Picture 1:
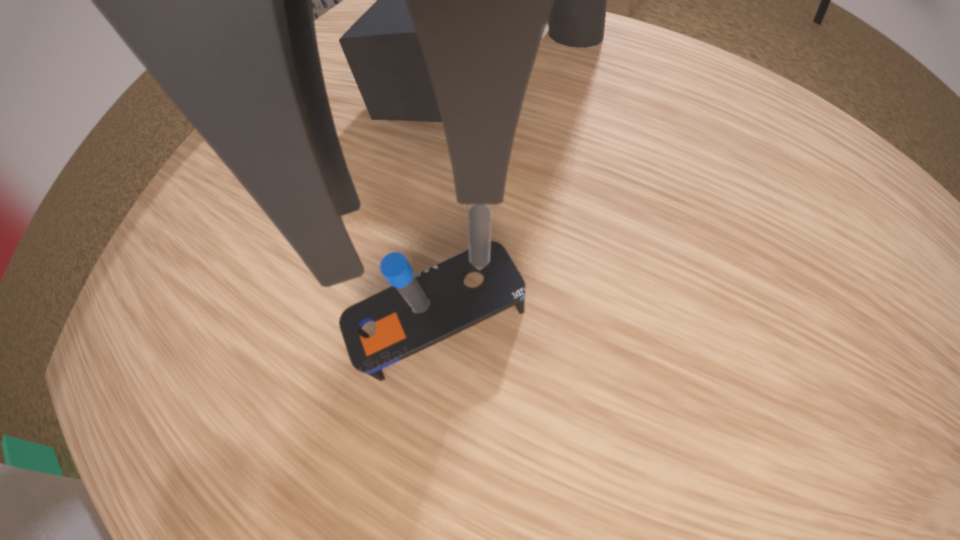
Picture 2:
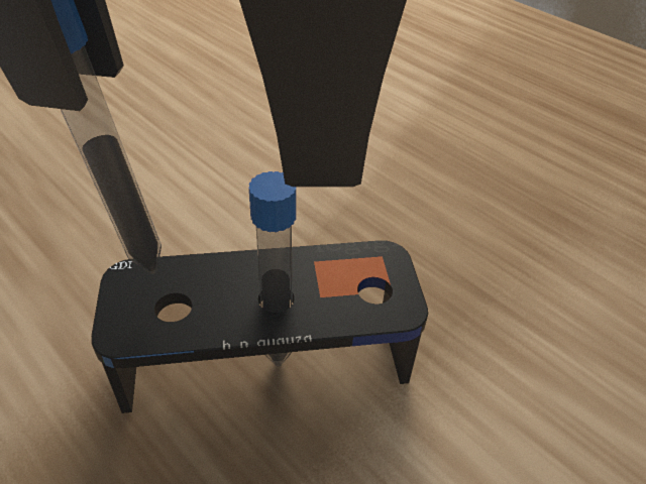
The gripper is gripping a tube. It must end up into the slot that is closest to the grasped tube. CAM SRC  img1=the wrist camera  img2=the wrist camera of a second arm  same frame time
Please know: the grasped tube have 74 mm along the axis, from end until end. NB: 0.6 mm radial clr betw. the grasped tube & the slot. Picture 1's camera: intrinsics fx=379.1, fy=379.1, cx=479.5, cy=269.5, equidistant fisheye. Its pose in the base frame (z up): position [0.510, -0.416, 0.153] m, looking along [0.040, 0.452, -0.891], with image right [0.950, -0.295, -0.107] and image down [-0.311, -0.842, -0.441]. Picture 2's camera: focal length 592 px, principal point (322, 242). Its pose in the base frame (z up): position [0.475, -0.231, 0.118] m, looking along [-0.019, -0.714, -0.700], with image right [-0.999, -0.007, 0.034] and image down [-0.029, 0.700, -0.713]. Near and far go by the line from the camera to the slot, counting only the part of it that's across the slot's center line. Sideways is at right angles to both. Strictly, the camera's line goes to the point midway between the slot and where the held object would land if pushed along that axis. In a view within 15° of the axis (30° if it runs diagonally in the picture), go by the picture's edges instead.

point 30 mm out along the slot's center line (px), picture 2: (155, 228)
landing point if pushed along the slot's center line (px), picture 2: (160, 300)
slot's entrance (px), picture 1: (472, 277)
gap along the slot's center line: 12.3 mm
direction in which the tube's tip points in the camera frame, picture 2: [0.08, 0.71, 0.70]
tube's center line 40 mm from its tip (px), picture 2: (101, 147)
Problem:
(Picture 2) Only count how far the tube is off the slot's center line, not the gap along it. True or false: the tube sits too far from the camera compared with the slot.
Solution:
True
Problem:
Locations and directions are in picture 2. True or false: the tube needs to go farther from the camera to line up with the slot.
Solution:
False
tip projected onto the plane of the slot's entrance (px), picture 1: (482, 278)
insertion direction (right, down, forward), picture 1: [0.11, 0.44, 0.89]
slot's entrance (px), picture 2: (173, 307)
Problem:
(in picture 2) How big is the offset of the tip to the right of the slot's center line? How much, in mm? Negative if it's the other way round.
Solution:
-3.0
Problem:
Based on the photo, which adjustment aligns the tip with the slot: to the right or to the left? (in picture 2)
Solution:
right
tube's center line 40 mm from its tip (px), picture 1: (479, 213)
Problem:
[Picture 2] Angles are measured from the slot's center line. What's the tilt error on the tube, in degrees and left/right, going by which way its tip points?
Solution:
6° right
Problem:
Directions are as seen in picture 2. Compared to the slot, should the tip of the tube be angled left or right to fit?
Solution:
Left.
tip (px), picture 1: (479, 267)
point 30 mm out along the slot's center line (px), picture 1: (464, 246)
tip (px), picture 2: (152, 270)
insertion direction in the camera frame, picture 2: [-0.03, 0.71, 0.70]
